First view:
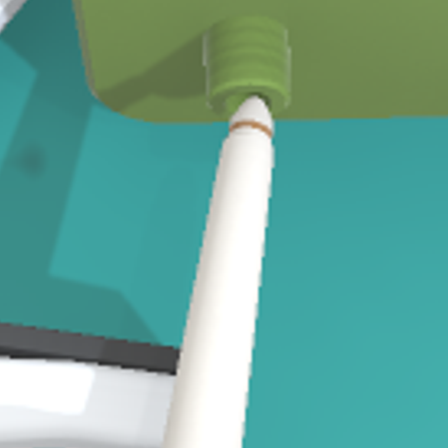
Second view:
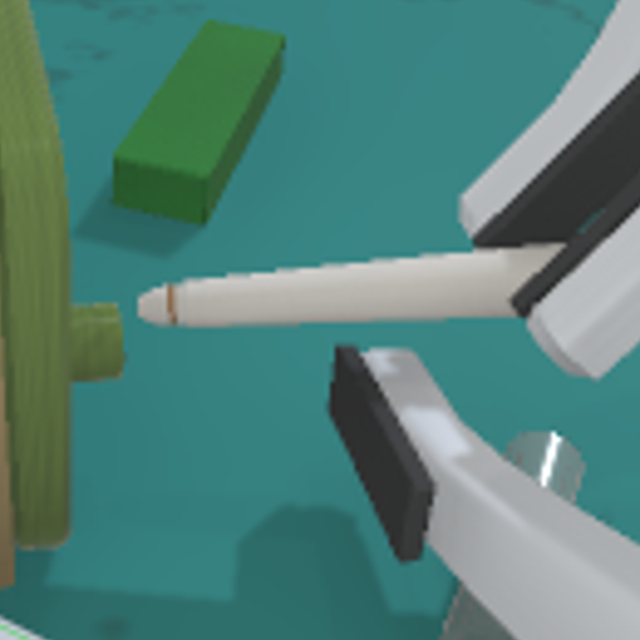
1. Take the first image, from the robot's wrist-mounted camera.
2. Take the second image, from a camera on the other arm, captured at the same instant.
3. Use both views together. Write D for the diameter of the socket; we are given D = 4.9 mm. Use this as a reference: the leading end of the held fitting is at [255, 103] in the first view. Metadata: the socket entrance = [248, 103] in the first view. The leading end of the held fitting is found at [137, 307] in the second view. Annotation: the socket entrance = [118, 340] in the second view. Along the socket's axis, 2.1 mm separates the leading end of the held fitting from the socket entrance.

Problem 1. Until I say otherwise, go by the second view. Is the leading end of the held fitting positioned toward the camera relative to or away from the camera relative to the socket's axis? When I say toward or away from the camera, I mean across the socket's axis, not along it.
toward
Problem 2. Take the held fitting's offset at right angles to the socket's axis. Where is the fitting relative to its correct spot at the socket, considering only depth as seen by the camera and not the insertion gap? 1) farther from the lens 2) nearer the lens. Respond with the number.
2
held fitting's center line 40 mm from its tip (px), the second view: [494, 283]
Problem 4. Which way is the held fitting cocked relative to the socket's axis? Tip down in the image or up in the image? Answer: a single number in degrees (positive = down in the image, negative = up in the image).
-0.6
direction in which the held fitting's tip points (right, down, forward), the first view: [0.15, -0.93, 0.33]
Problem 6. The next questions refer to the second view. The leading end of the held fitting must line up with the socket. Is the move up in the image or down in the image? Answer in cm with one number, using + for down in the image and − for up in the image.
0.34
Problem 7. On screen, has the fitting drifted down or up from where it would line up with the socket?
Up
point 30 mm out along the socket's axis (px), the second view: [372, 319]
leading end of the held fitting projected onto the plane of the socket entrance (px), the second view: [119, 309]
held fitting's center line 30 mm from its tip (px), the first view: [211, 381]
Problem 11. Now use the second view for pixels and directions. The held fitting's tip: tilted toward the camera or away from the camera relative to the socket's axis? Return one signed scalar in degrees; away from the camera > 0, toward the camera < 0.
11.8
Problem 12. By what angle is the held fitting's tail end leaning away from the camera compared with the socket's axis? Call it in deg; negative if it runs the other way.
-11.8
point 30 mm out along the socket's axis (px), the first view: [255, 389]
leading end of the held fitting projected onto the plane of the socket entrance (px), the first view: [254, 83]
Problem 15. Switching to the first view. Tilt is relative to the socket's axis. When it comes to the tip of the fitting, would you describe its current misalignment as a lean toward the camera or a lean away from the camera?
Away
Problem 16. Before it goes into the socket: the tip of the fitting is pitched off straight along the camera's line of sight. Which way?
Away from the lens
